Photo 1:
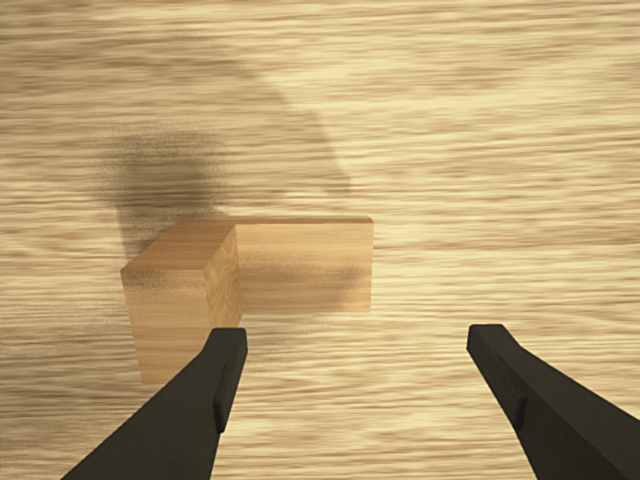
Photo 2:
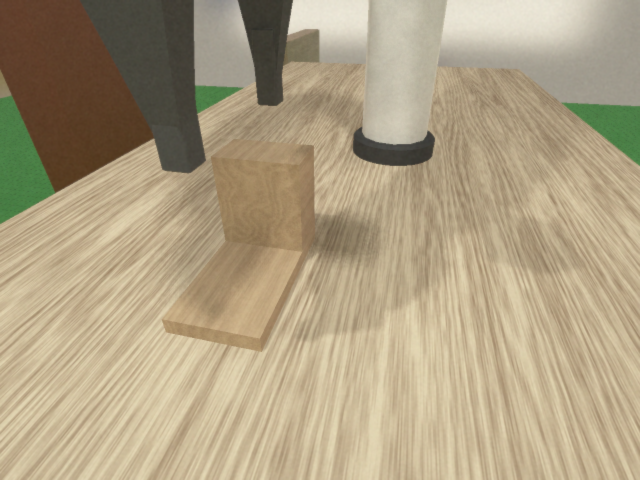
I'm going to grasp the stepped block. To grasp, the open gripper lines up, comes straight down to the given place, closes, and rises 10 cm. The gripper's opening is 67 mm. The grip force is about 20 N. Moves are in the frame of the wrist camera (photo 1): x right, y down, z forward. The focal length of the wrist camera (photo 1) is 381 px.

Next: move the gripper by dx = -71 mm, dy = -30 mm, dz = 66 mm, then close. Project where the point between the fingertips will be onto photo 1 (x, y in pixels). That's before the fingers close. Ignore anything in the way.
(195, 239)

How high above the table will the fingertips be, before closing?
37 mm

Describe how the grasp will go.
It's held firmly, and lifts cleanly.
